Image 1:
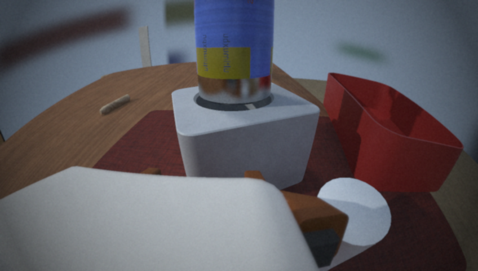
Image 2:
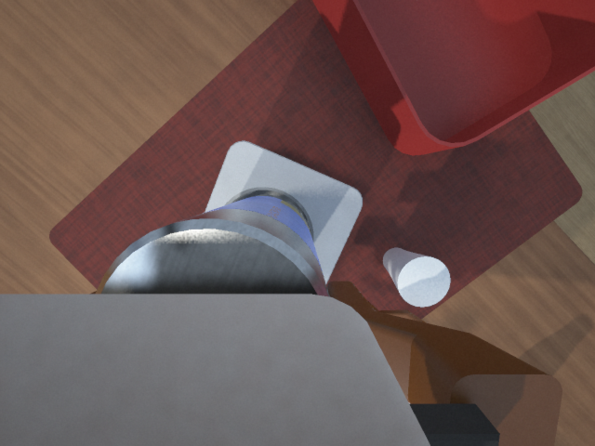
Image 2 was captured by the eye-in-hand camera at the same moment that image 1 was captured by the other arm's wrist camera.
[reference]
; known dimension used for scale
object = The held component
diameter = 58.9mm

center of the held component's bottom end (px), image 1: [234, 93]
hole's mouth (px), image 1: [233, 95]
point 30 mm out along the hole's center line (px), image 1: [233, 59]
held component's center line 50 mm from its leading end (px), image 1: [234, 31]
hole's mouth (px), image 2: [263, 237]
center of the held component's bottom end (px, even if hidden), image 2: [266, 238]
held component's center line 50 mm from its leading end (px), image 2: [256, 258]
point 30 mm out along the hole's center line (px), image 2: [258, 247]
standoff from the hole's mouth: 2 mm
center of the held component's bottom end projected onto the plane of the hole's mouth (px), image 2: [266, 237]
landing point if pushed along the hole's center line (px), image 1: [234, 95]
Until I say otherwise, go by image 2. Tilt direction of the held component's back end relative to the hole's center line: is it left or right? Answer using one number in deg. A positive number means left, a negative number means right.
0
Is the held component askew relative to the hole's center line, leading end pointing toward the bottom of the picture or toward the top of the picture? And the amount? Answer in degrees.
0°
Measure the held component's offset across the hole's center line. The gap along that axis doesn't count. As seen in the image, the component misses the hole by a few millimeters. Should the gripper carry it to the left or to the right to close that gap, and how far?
To the left, 2 mm
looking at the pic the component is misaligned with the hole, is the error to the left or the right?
to the right
